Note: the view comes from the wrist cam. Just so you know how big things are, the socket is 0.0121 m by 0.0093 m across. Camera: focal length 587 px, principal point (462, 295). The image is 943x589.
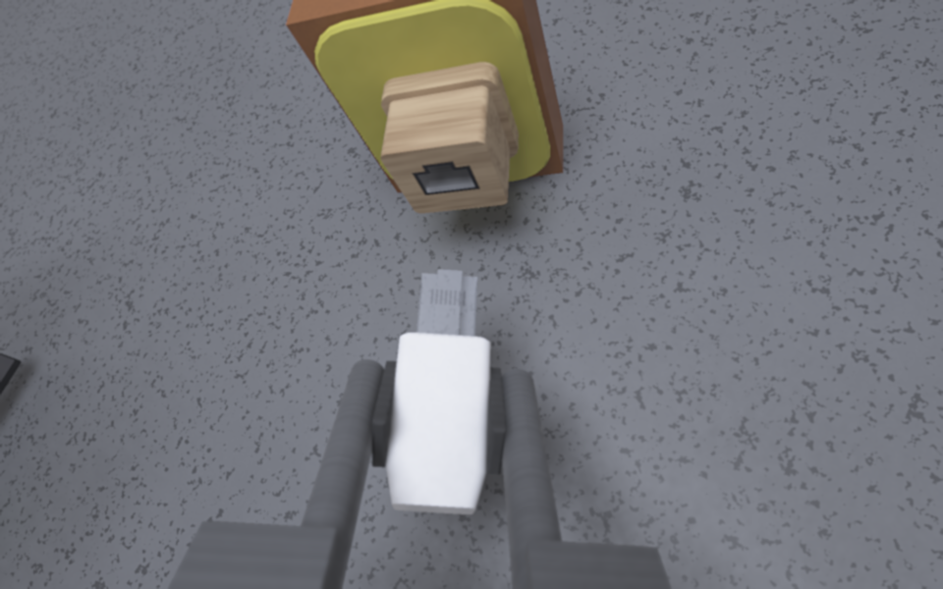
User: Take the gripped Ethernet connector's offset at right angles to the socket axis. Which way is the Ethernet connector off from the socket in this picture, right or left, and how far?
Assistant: Right, 2.9 mm

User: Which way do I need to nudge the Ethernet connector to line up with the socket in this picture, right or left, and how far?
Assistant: Left, 2.9 mm

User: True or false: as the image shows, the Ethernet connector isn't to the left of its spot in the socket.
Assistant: True

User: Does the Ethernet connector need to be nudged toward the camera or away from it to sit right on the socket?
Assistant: Away from it

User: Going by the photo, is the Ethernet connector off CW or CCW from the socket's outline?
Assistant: It's off 20° CW.
